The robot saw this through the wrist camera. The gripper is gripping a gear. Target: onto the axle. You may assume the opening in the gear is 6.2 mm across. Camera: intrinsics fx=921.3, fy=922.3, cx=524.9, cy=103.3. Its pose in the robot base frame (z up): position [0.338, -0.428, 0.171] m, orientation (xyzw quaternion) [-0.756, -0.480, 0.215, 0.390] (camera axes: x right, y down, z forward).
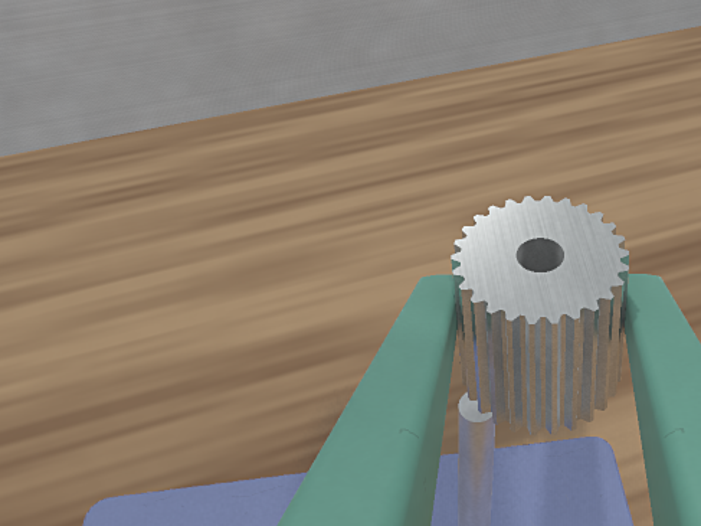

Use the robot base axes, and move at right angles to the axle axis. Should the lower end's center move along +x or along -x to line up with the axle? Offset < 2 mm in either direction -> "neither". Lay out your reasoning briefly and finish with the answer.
Move right ≈ -9.0 mm, along [0.48, 0.88, 0.00]
Move farther from the camera ≈ 1.1 mm, along [-0.88, 0.48, 0.00]
x: -9.0 × 0.48 + 1.1 × -0.88 = -5.3 mm
Answer: -x
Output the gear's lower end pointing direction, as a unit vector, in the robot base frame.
[0.05, 0.05, -1.00]
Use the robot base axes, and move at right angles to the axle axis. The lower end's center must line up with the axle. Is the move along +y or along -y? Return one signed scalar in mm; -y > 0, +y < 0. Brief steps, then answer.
Move right ≈ -9.0 mm, along [0.48, 0.88, 0.00]
Move farther from the camera ≈ 1.1 mm, along [-0.88, 0.48, 0.00]
y: -9.0 × 0.88 + 1.1 × 0.48 = -7.4 mm
Answer: 7.4
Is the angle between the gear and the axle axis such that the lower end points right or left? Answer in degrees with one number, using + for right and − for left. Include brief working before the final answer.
Lower end at (541,365)
20 mm back along its center line: (540,266)
If it were straight, that would be at (550,268)
The difference has a component of 9.9 px left
At about 7.72 px/mm, that's 9.9 / 7.72 = 1.3 mm
Its top leans asin(1.3 / 20) = 4° that way, so its lower end points right
Answer: 4
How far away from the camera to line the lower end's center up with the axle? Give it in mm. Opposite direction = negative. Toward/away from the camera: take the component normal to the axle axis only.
1.1
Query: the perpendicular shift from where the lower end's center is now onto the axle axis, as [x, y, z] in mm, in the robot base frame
[-5.3, -7.3, 0.0]
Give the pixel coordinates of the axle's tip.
(477,405)
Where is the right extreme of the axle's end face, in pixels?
(496,406)
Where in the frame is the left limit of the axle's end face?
(458,404)
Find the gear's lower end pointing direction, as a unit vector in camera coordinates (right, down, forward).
[0.01, 0.81, 0.59]
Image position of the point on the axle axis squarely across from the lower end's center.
(478,355)
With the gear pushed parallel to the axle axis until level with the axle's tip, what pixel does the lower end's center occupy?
(536,415)
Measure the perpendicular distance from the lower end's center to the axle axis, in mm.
9.0
